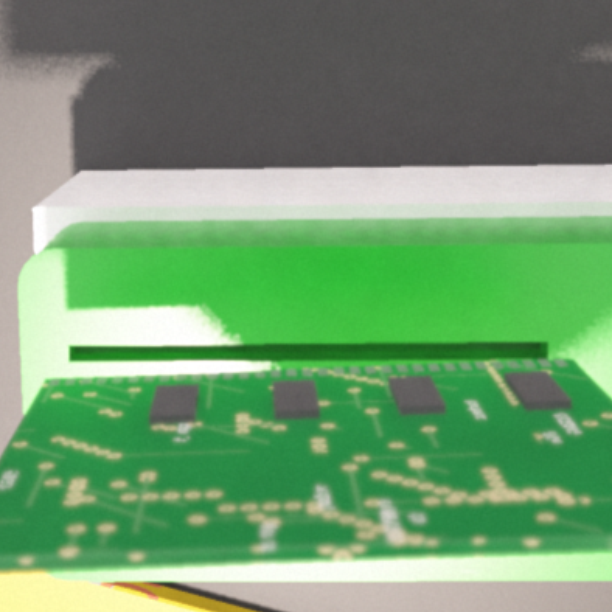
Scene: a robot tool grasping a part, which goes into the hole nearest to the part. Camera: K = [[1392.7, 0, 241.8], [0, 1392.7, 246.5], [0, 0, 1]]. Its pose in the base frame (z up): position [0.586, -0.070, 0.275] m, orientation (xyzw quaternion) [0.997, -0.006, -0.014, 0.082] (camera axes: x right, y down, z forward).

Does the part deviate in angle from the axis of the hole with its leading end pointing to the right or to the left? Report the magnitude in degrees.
left, 1°
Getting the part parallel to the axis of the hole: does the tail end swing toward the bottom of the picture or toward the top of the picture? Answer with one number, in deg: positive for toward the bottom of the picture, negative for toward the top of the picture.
0
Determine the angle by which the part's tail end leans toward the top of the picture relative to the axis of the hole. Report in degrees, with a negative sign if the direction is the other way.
0
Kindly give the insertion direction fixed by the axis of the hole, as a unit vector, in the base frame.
[0.00, 0.00, -1.00]
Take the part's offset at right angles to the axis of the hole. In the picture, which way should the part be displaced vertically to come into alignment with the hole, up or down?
Down
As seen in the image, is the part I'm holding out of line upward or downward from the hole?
upward
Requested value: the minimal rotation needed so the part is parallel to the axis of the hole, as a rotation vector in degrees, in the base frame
[0, -1, 0]
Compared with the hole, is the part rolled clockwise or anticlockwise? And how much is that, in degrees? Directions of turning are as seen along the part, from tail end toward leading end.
anticlockwise, 1°
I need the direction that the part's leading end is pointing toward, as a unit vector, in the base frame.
[-0.02, -0.01, -1.00]
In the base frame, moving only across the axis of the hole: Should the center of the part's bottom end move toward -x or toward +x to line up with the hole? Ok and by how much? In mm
+x, 0.1 mm
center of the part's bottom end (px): [308, 373]
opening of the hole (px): [307, 352]
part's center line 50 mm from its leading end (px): [332, 506]
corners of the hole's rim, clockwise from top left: [70, 345], [546, 341], [545, 359], [70, 363]
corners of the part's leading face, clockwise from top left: [55, 377], [562, 358], [562, 370], [56, 389]
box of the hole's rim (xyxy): [70, 341, 546, 363]
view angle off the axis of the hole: 14°
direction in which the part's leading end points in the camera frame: [0.00, -0.15, 0.99]
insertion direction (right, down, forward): [0.03, -0.16, 0.99]
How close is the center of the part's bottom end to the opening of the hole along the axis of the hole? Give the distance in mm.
Hard to tell when looking along the axis: probably 16 to 37 mm. A look from the side would help.
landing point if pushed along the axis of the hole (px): [306, 337]
